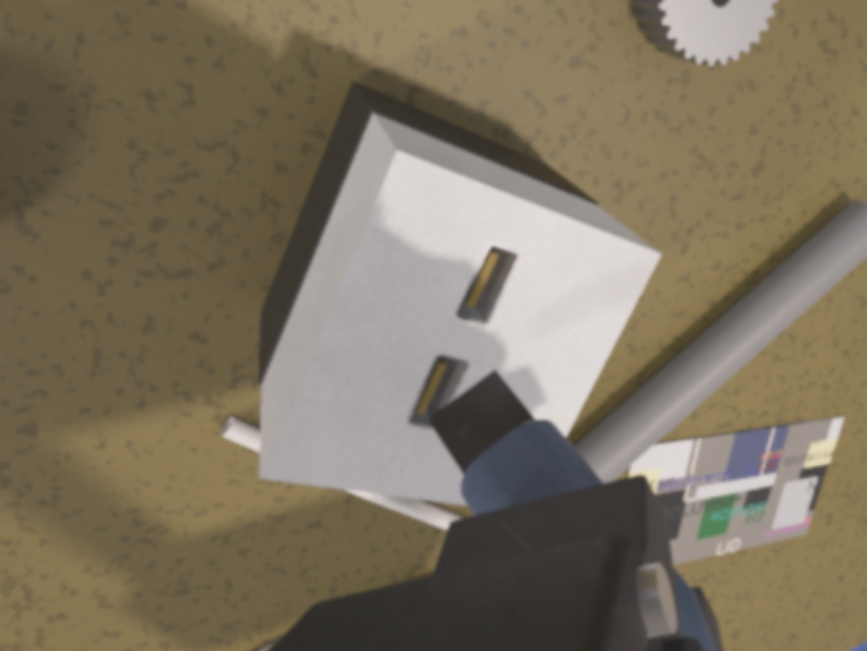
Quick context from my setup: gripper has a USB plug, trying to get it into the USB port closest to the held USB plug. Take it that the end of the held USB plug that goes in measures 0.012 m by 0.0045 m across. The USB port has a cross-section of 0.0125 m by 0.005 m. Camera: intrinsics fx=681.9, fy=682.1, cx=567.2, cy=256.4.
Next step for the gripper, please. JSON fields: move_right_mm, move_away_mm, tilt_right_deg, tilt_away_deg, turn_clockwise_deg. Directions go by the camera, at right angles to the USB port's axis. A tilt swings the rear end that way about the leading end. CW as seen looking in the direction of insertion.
{"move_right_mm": -3.5, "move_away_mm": 3.9, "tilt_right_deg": -10, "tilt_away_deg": -16, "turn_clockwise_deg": -39}
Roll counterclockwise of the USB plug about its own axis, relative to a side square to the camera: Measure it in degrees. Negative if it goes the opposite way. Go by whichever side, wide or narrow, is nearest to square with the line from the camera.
-1
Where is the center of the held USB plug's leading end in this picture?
[466, 400]
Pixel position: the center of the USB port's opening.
[437, 392]
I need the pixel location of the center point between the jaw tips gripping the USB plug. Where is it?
[591, 574]
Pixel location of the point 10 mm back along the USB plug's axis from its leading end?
[500, 447]
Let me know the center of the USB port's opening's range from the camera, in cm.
11.4 cm
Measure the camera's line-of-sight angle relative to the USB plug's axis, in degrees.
53
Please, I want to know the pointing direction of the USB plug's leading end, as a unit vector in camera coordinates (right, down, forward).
[-0.57, -0.51, 0.64]
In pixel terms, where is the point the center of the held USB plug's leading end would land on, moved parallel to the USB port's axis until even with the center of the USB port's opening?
[450, 365]
